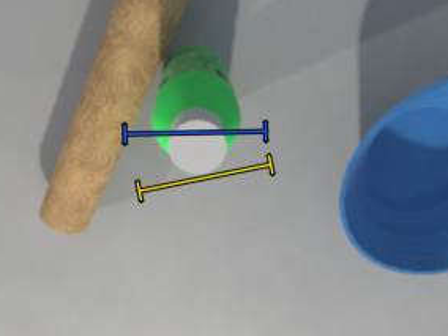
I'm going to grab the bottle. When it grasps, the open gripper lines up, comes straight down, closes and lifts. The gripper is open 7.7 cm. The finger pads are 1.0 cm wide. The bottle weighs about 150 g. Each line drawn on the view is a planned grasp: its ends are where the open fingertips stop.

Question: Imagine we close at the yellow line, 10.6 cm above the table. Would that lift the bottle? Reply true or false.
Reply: false
